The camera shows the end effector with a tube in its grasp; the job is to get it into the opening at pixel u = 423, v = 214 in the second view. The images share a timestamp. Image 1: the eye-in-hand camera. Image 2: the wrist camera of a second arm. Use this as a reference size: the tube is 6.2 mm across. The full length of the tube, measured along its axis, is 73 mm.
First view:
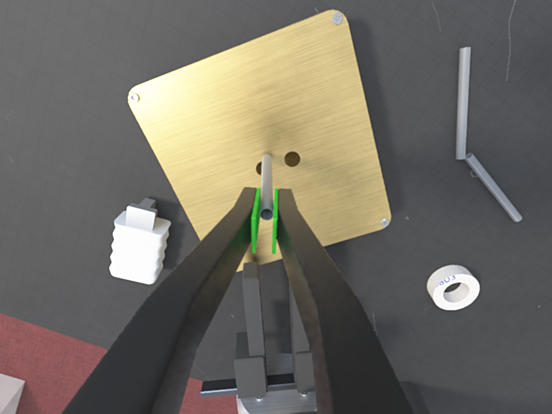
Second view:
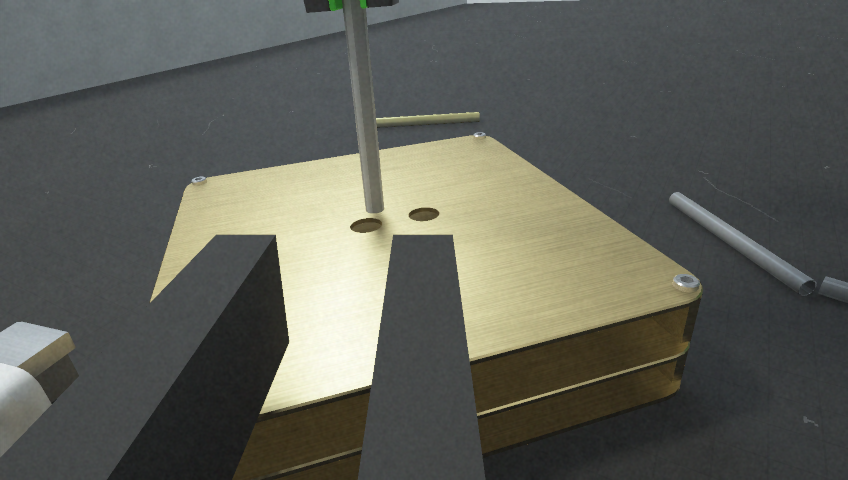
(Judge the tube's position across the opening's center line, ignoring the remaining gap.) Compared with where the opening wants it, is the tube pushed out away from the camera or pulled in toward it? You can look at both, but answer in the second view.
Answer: Pushed out

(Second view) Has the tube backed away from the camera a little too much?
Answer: Yes

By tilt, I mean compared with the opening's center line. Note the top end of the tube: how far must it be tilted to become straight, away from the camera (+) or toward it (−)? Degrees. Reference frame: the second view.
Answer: 1.9°

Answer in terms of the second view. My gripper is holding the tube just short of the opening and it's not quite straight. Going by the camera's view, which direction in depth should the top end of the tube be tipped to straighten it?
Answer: Away from the camera

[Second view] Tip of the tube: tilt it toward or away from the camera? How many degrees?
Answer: Toward, 1.9°

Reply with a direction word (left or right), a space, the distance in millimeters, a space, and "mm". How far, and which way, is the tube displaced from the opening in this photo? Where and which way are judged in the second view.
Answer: left 16 mm

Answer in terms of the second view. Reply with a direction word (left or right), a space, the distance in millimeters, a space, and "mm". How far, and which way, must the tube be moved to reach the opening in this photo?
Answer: right 16 mm

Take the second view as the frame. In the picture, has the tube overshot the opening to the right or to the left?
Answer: It has overshot to the left.
